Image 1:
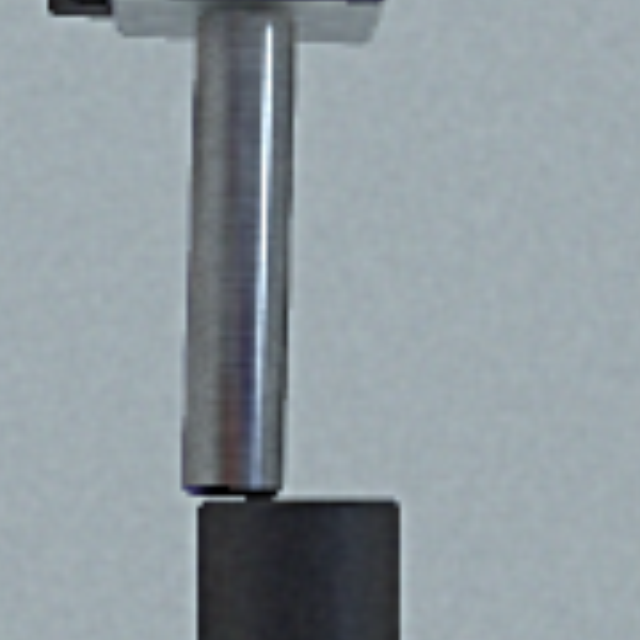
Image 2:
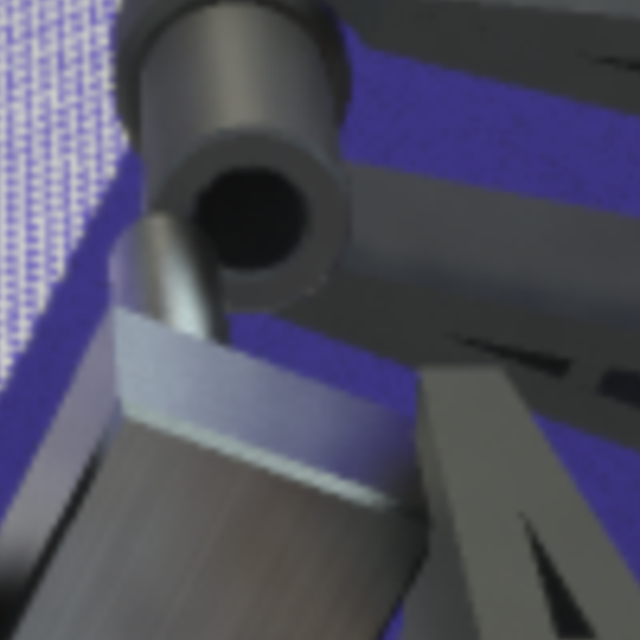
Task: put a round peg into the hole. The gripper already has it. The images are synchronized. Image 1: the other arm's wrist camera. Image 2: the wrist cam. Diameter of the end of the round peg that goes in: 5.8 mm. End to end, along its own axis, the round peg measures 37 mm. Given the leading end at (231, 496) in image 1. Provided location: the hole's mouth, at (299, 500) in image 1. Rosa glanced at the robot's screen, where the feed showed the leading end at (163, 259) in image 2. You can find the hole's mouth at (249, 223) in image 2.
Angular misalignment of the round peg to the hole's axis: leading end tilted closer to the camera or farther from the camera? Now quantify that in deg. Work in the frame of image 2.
1 deg farther
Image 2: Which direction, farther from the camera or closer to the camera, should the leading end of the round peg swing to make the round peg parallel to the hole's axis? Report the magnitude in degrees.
1 deg closer
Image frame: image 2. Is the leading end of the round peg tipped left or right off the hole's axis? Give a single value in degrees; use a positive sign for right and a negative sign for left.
-2
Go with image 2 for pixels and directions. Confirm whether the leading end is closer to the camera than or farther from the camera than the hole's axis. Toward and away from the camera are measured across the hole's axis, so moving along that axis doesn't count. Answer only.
Farther
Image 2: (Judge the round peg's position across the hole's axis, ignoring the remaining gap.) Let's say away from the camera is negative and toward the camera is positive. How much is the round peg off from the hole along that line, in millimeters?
-2 mm
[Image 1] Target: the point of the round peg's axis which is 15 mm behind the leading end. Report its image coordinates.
(240, 230)
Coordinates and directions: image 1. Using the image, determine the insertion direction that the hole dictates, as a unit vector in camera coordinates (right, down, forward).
[0.00, 0.99, -0.13]
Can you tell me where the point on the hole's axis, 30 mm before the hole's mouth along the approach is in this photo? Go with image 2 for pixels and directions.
(282, 498)
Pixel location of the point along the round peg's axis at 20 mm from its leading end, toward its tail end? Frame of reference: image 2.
(186, 429)
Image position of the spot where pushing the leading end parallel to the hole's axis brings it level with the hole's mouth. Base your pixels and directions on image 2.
(162, 258)
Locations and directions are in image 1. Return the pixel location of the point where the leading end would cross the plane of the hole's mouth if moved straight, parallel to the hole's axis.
(231, 500)
